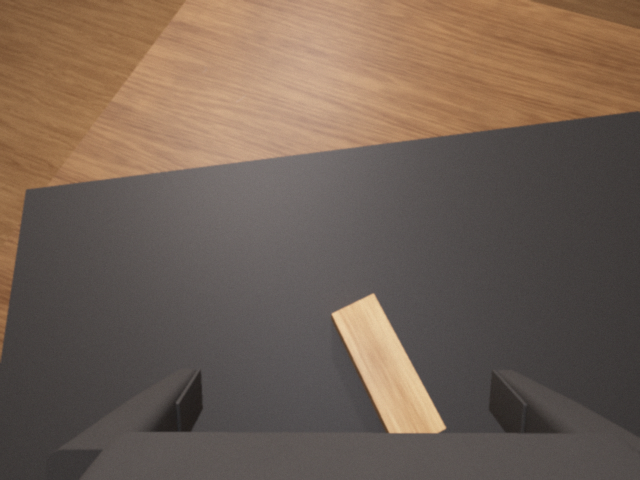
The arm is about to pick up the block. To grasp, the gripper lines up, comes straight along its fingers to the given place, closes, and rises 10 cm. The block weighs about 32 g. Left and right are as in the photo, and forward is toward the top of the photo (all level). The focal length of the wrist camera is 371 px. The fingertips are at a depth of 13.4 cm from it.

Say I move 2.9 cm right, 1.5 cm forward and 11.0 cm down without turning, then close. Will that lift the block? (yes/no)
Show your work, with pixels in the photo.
Open fingertips: (298, 360) and (457, 361)
Their height above the table: 0.9 cm
Way in: clear.
The fingers overlap it by 1.7 cm from their tips.
Width at the pads: 4.3 cm
Once gripped, the pads press on it head-on.
Weight: about 32 g
Center of mass: (383, 368)
The pads can hold that.
Answer: yes
